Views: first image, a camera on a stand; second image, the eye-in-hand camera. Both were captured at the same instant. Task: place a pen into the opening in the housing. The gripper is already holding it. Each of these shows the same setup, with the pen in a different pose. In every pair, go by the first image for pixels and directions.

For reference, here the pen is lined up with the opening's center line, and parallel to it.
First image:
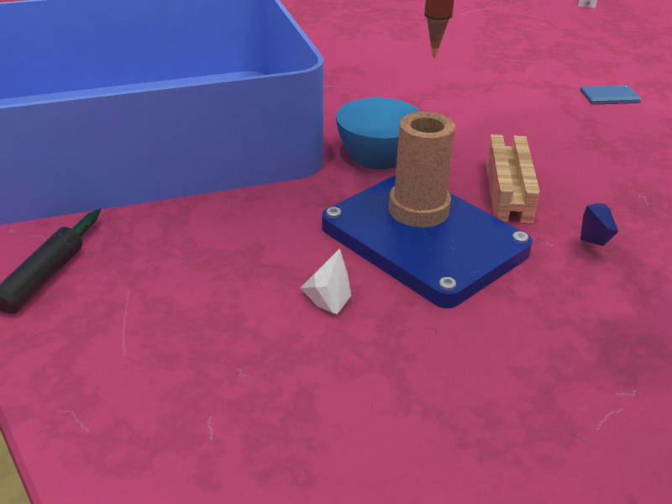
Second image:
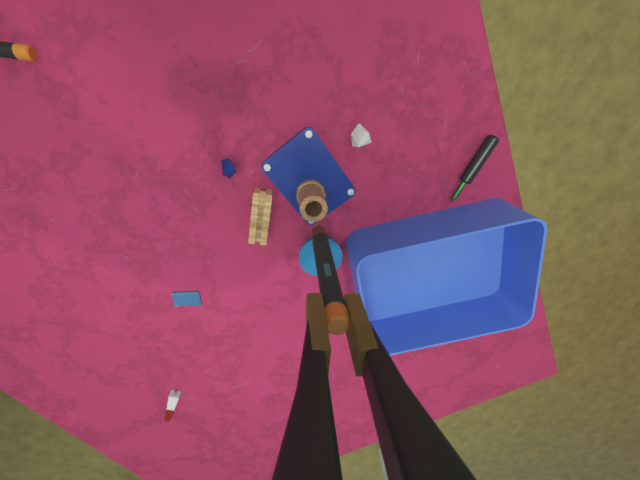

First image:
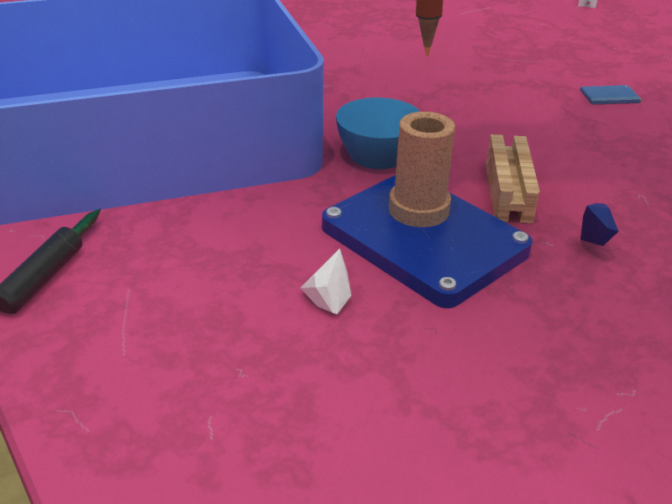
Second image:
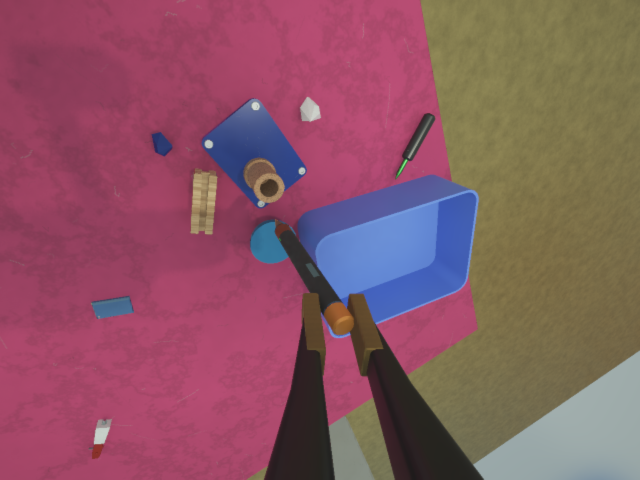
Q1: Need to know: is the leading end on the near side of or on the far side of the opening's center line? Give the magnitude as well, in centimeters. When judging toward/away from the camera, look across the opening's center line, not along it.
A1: 1.55 cm to the far side
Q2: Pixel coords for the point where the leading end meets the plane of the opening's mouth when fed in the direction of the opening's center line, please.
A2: (422, 106)

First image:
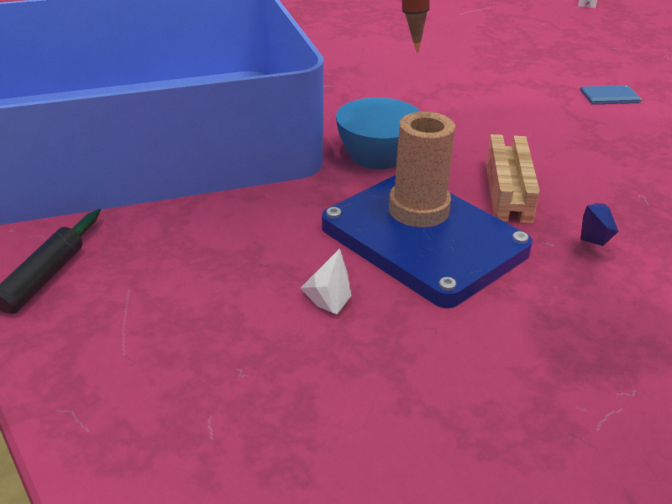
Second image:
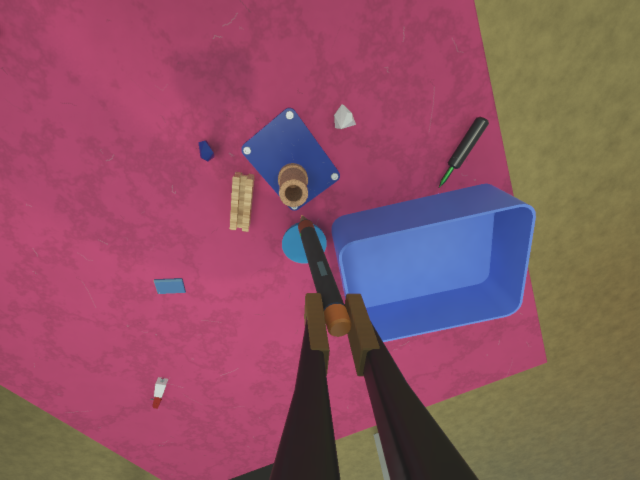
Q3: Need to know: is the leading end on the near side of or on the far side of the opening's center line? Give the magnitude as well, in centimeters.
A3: 0.48 cm to the far side
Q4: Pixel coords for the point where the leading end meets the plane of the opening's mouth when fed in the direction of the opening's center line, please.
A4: (411, 117)
